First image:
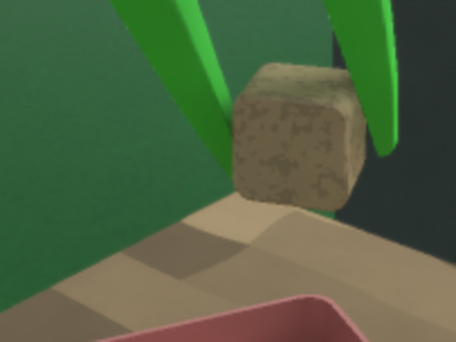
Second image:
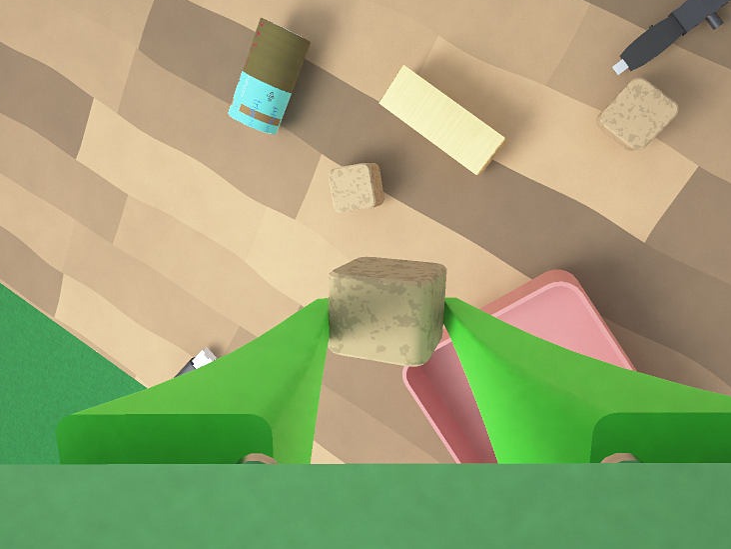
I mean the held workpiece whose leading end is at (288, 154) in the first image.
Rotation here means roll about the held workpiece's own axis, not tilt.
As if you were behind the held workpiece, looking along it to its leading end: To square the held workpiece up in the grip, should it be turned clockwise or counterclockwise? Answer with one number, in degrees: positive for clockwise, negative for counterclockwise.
20
